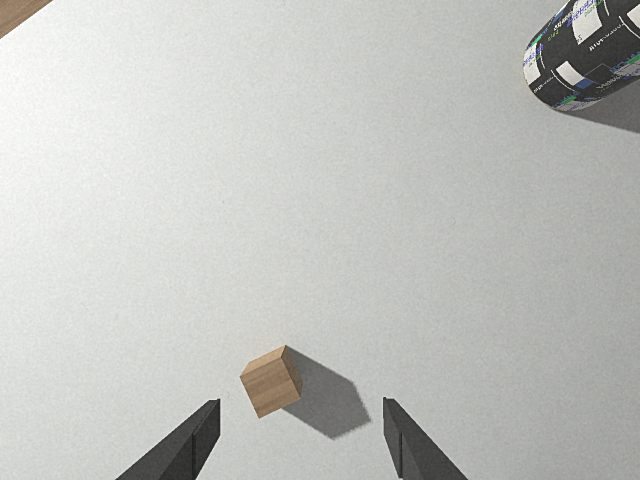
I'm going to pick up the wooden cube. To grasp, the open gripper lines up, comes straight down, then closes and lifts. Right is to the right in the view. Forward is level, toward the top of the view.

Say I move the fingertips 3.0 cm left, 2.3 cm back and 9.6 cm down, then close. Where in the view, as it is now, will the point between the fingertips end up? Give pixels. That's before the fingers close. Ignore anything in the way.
(268, 386)

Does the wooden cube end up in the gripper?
Yes

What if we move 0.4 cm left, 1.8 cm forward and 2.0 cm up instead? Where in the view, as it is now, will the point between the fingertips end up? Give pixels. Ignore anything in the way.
(289, 393)
